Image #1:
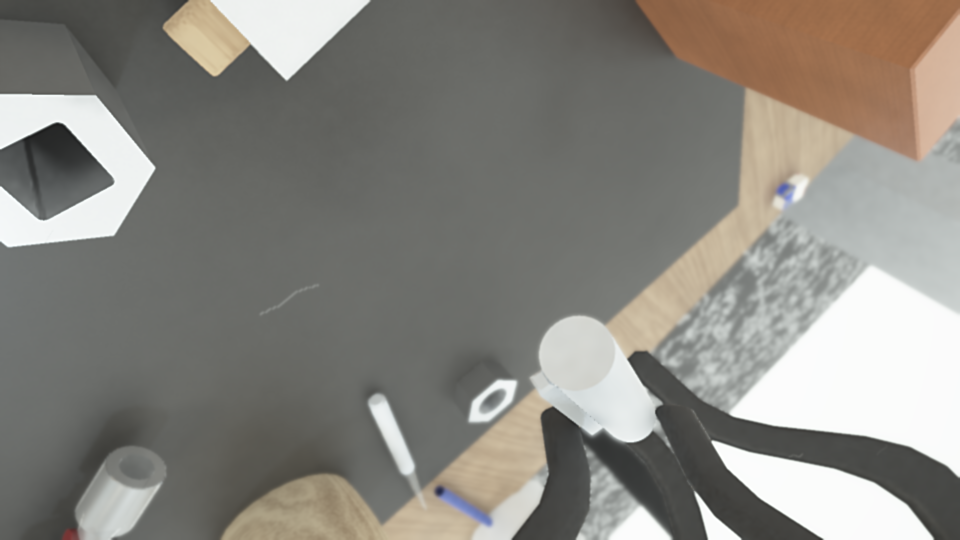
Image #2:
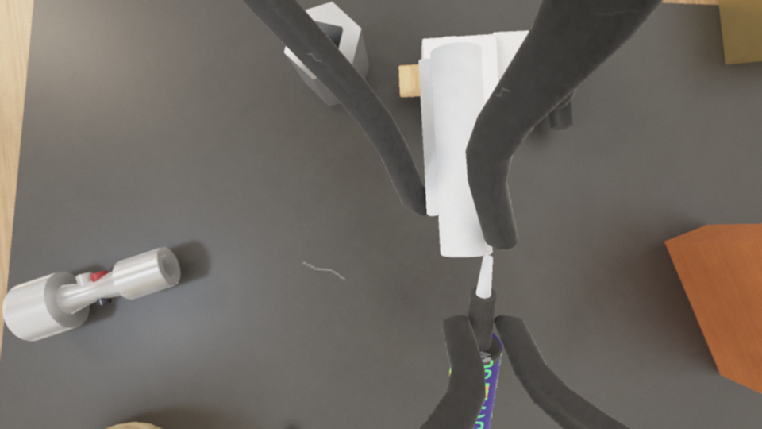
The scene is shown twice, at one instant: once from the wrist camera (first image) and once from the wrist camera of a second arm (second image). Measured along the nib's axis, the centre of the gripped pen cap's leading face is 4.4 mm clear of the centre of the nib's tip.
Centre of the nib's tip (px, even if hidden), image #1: [625, 372]
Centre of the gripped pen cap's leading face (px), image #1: [628, 414]
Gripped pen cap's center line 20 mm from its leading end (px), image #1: [608, 390]
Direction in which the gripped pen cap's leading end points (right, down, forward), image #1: [0.39, 0.41, 0.83]
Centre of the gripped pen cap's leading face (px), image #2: [466, 254]
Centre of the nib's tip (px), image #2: [488, 257]
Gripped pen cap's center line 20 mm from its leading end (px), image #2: [461, 157]
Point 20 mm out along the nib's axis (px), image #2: [498, 174]
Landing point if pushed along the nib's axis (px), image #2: [464, 271]
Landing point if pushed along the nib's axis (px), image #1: [623, 412]
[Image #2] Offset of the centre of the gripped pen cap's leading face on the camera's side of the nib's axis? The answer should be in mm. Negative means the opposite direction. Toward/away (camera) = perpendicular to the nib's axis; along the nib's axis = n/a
6.5
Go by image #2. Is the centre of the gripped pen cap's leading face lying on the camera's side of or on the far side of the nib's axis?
Camera's side
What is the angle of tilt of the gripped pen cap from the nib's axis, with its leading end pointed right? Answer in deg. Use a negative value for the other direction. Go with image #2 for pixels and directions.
9
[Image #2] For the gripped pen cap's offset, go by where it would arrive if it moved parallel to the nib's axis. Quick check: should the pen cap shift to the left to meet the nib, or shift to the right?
It should shift to the right.
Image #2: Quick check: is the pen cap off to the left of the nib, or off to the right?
It's off to the left.
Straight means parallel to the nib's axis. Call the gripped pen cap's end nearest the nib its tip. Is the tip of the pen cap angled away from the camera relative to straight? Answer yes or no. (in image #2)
no
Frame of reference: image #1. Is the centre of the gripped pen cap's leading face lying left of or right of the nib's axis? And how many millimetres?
0.5 mm left
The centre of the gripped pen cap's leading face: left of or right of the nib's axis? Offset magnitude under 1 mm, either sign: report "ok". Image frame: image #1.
ok
